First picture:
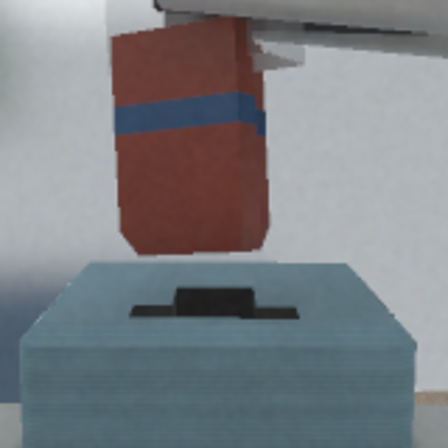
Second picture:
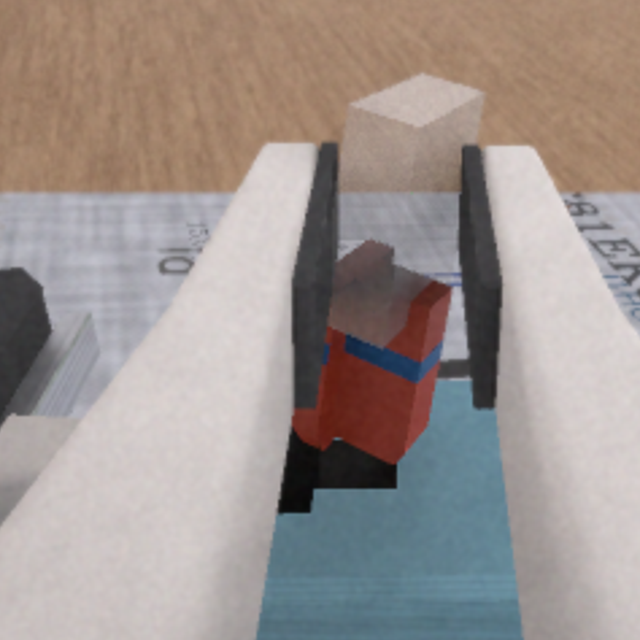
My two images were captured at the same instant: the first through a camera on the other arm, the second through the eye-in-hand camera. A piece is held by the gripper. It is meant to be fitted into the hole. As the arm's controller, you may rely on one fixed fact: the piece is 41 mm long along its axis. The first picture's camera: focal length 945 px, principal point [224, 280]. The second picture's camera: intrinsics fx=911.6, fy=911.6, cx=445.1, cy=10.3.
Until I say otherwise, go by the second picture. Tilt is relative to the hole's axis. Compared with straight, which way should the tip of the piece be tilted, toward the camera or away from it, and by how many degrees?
Away from the camera, 2°

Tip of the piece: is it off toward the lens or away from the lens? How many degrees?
Toward the lens, 2°

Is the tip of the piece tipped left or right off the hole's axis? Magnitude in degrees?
left, 8°

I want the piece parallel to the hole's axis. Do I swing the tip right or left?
right

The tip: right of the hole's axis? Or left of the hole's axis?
right

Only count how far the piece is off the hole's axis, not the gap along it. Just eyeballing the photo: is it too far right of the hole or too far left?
It's too far right.

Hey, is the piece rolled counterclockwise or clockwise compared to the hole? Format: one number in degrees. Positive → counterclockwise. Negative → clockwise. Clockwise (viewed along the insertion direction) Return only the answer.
-28

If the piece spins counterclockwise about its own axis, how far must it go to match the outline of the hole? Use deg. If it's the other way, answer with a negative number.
+28

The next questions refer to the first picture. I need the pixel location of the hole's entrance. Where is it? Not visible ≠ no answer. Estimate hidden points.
[214, 301]

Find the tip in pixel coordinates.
[214, 252]

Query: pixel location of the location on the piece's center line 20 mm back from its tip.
[204, 37]

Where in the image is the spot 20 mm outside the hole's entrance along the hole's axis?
[214, 76]

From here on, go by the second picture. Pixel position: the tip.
[364, 434]

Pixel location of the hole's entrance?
[334, 463]

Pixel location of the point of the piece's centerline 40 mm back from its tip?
[419, 106]

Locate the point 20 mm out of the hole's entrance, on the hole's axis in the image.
[334, 312]

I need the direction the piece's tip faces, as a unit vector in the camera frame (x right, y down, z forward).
[-0.16, 0.96, 0.21]

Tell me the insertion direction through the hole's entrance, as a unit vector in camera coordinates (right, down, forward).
[-0.03, 0.96, 0.27]

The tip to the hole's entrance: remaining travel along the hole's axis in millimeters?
4.0 mm

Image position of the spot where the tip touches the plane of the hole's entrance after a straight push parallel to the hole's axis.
[364, 463]

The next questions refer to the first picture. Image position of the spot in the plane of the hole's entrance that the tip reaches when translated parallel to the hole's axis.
[214, 294]
